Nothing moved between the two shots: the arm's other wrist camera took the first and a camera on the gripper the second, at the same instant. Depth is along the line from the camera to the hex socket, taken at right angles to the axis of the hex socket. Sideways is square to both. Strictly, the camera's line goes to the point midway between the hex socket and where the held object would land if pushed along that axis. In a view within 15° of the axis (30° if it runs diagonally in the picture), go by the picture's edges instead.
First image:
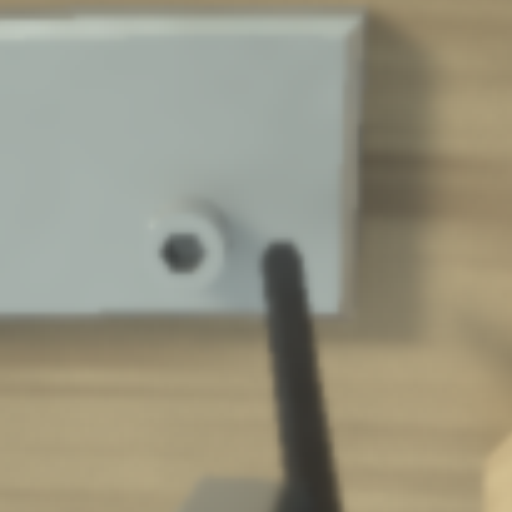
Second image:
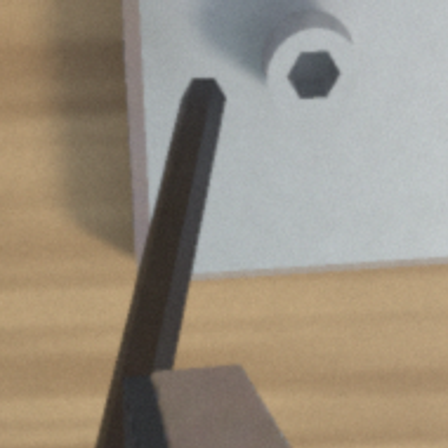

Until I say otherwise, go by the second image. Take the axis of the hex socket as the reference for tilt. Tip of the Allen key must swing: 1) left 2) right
1
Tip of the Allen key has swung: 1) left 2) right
2
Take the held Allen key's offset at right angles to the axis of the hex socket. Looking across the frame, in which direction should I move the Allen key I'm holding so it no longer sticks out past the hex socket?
To the right.
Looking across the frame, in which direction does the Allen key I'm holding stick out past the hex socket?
To the left.
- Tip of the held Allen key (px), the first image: (281,256)
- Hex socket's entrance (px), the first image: (183,253)
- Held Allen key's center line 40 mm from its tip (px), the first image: (305,441)
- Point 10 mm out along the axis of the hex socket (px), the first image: (166,291)
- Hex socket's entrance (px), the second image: (313,75)
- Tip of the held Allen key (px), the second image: (204,96)
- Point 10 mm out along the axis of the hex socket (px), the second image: (327,116)
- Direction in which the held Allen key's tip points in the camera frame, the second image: [0.12, -0.63, 0.77]
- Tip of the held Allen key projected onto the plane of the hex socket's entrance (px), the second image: (202,88)
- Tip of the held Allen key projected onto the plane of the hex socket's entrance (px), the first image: (283,248)
